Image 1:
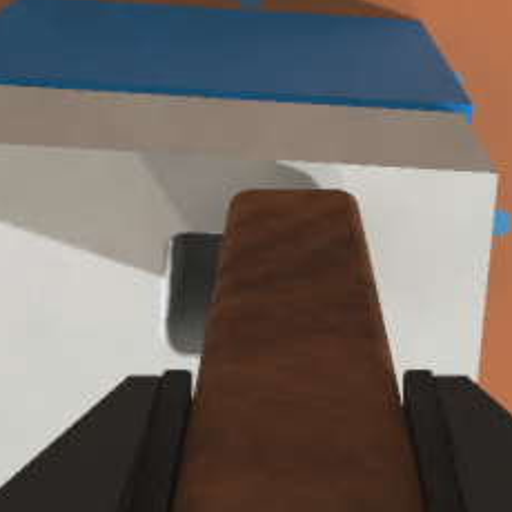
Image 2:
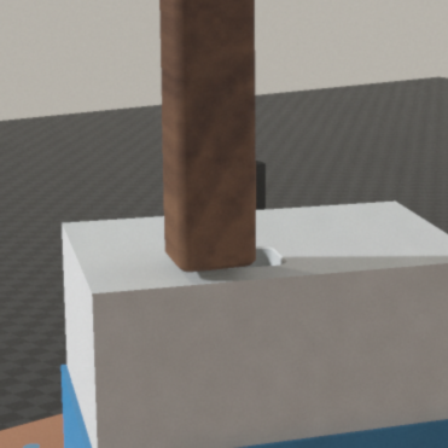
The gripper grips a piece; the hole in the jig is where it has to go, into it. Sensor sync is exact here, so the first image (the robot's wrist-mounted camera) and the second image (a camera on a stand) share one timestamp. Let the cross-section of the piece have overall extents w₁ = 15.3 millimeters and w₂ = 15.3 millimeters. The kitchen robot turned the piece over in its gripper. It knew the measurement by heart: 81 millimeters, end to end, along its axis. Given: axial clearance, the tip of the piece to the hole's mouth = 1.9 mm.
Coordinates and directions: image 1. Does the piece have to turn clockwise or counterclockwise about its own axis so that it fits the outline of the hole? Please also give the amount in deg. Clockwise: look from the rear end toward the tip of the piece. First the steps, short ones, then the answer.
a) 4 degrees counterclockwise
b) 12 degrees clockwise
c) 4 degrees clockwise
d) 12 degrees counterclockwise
Across its tip, its midline runs from (236, 251) to (350, 250)
Matched to the hole, that would run from (236, 247) to (350, 254)
So it's rolled about 4° counterclockwise
=> c

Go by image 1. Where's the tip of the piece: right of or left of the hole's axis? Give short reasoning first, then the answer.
Tip at (293, 250), hole at (228, 296)
Gap along the axis ≈ 1.9 mm
Pushed straight in, it lands at (293, 245)
Its miss has a component of 61.2 px right
Scale that way ≈ 8.34 px/mm
Offset = 61.2 / 8.34 = 7.3 mm
=> right

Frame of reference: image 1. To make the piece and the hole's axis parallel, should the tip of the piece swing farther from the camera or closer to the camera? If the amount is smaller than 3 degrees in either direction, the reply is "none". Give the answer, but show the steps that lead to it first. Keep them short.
If it were straight, the piece would be seen about 18° from end-on
It's seen about 16° from end-on
Its rear end leans 18 - 16 = 2° closer to the camera, so its tip points farther from the camera
=> none

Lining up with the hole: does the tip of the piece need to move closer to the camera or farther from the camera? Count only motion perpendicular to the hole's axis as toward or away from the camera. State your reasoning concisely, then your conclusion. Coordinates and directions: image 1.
Image 1: tip at (293, 250), hole at (228, 296)
Image 2: tip at (210, 259), hole at (240, 257)
Let g be the gap along the axis, d the offset away from image 1's camera, and s the offset to the right in image 1
s ≈ 7.3 mm
In image 1 it looks -6.4 mm out along the axis: 0.35 g + 0.94 d - 0.06 s = -6.4
In image 2 it looks -0.2 mm out along the axis: 0.97 g + 0.24 d - 0.05 s = -0.2
Solving: g = 1.9 mm, d = -7.1 mm
=> farther
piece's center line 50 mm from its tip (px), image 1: (296, 418)
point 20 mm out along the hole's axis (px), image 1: (218, 362)
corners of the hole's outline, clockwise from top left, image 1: (166, 231), (296, 239), (288, 360), (161, 353)
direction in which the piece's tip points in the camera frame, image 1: [-0.01, -0.19, 0.98]
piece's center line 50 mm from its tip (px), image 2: (206, 4)
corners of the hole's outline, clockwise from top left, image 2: (195, 251), (269, 246), (287, 263), (209, 270)
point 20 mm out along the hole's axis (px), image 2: (239, 160)
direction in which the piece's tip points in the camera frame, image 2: [-0.04, 0.97, 0.22]
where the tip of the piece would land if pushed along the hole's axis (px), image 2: (210, 269)
